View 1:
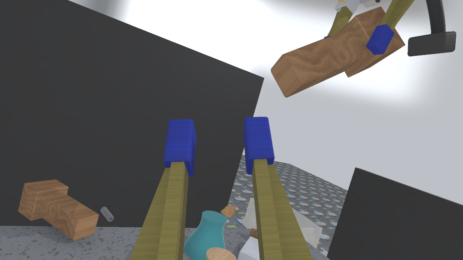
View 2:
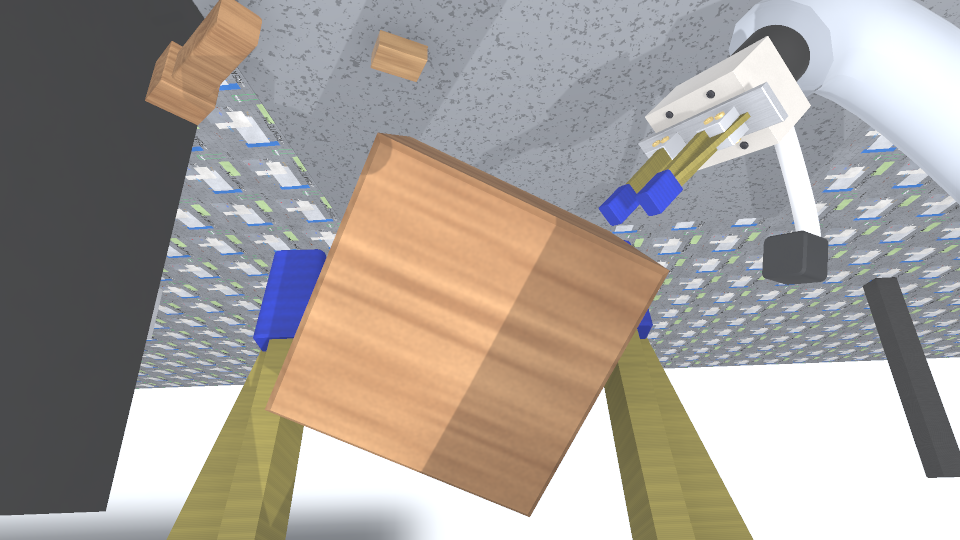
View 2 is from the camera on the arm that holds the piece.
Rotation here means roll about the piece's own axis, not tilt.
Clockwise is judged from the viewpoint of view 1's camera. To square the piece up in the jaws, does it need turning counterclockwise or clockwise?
clockwise

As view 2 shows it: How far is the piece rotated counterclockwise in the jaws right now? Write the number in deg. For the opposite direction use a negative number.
-26

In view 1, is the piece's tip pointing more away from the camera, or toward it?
toward
